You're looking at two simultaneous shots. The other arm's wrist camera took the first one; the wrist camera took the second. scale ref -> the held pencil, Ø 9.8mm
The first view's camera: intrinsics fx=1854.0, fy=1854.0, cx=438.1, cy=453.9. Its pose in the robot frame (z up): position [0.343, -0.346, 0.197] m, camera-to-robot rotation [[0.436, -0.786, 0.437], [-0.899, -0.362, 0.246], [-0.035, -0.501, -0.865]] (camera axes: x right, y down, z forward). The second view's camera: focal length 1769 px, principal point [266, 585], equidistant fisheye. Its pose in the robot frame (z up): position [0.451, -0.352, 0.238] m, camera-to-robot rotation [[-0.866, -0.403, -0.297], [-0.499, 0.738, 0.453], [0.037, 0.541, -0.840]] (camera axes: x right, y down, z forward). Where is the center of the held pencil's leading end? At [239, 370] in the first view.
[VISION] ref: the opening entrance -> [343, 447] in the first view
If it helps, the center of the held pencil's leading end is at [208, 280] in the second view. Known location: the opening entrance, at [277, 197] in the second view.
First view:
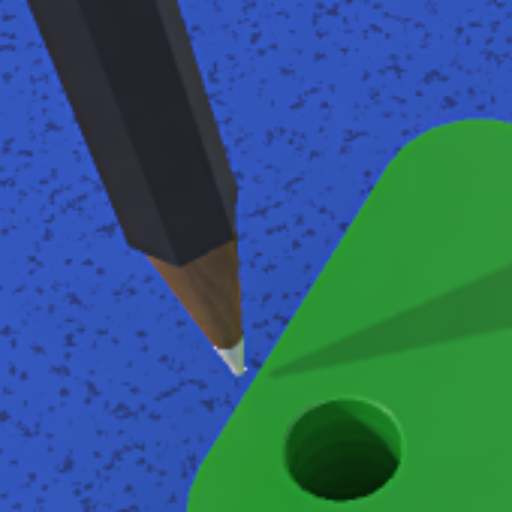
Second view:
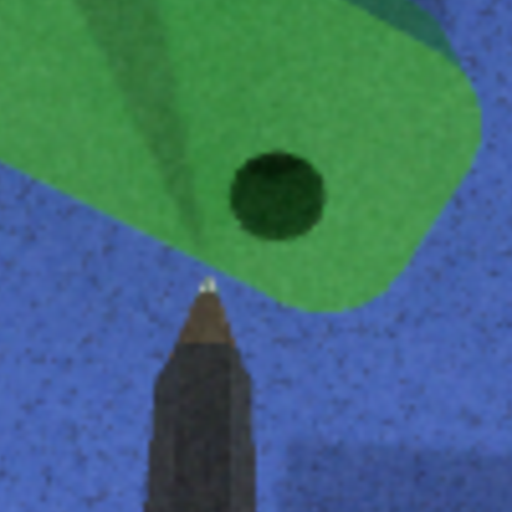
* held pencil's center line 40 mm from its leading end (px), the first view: [124, 56]
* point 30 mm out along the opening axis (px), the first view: [311, 243]
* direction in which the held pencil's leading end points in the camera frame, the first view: [0.11, 0.52, 0.85]
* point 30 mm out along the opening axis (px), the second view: [290, 308]
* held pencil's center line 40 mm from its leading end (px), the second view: [200, 483]
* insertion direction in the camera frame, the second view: [-0.04, -0.54, 0.84]
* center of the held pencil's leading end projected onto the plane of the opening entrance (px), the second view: [208, 272]
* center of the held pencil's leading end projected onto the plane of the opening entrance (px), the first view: [242, 383]
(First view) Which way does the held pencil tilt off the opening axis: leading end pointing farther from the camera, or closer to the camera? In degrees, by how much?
closer, 2°
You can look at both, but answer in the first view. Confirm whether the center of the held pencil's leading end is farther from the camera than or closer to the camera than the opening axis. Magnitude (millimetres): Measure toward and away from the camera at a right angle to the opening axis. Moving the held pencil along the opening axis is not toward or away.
farther, 9 mm
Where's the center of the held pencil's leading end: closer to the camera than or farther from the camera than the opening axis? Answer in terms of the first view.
farther
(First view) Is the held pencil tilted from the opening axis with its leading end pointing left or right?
right
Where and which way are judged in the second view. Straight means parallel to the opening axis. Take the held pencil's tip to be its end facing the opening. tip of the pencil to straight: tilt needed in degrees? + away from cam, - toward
+4°
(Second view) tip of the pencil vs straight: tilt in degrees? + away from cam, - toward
-4°
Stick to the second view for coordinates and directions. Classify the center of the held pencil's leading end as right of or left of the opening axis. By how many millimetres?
left, 8 mm
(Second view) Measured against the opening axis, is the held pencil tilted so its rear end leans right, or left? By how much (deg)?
left, 2°
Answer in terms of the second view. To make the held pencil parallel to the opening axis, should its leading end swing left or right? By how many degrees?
left, 2°
